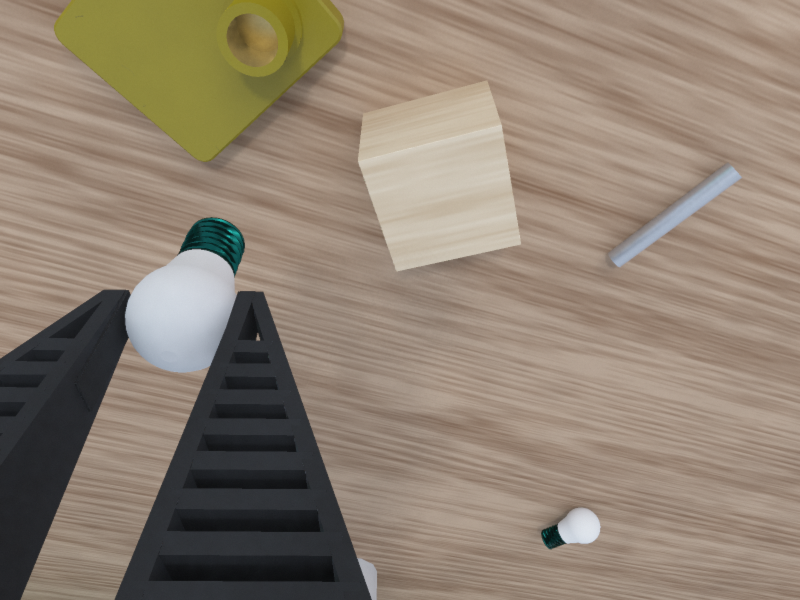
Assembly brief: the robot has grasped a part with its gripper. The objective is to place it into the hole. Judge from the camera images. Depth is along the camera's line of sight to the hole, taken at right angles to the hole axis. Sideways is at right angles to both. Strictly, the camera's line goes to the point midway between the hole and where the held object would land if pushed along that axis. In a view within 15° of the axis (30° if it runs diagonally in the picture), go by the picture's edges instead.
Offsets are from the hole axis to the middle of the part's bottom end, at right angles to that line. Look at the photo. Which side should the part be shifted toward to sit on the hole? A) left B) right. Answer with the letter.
A
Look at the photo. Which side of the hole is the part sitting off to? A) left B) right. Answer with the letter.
B
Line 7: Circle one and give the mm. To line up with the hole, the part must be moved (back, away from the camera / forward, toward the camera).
Forward, toward the camera, 25 mm
